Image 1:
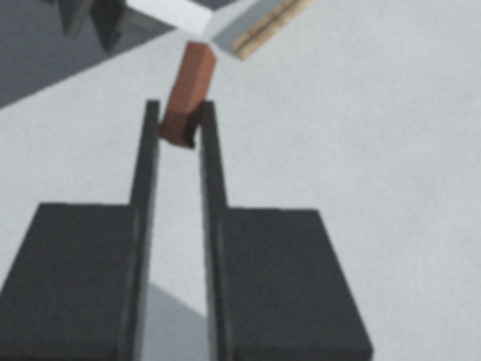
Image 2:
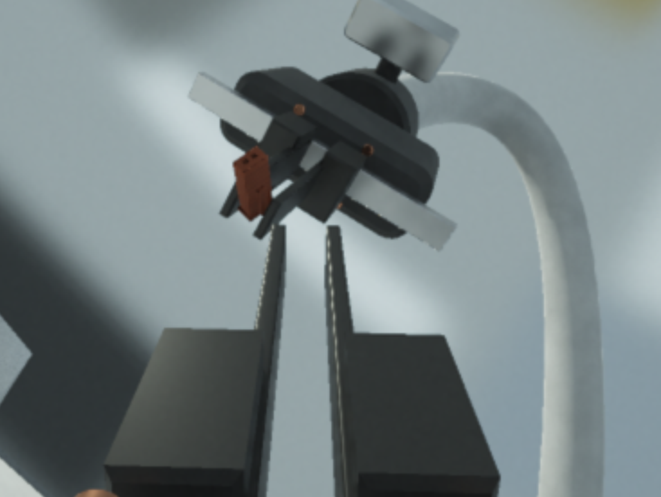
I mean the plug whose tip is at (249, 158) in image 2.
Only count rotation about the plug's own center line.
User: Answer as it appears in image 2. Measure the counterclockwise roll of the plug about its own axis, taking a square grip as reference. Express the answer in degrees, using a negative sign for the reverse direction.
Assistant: -18
